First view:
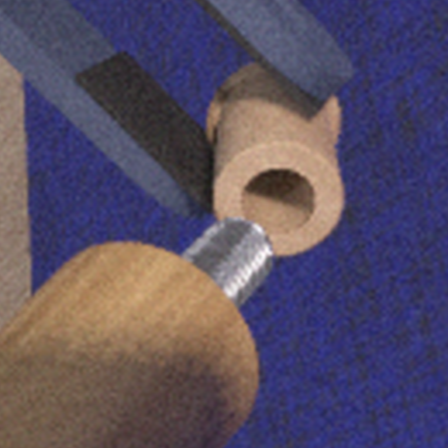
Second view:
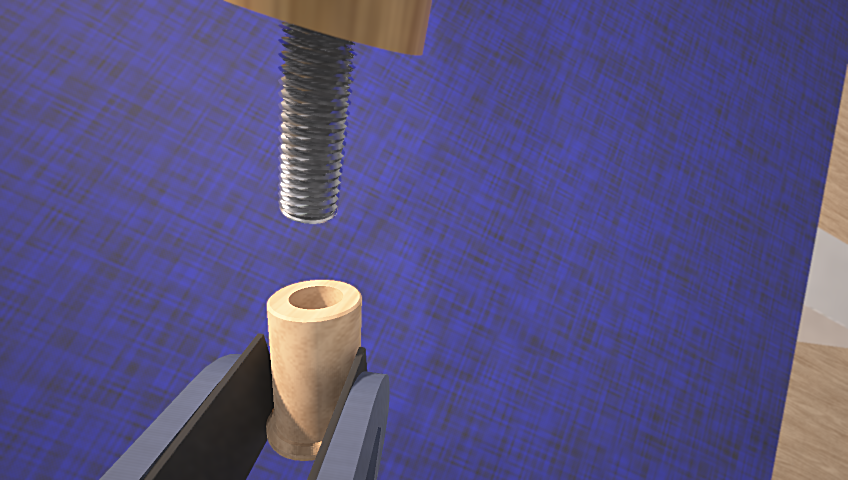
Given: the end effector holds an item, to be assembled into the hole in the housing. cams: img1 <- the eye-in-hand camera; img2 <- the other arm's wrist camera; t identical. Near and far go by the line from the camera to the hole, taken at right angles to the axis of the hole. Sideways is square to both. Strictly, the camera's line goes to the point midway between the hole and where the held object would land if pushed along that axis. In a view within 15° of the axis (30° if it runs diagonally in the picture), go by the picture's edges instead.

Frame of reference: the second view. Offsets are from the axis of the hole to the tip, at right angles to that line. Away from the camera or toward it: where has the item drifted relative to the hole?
Toward it
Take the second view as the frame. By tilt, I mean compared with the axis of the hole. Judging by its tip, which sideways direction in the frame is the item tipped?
Left
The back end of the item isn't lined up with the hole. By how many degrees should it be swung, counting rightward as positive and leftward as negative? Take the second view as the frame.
-4.2°
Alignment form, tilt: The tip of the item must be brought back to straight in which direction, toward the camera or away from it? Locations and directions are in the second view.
The tip must be brought back 21.4° toward the camera.
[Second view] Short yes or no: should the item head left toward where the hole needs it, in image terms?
No
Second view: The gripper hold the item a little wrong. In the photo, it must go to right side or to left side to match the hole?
Right side
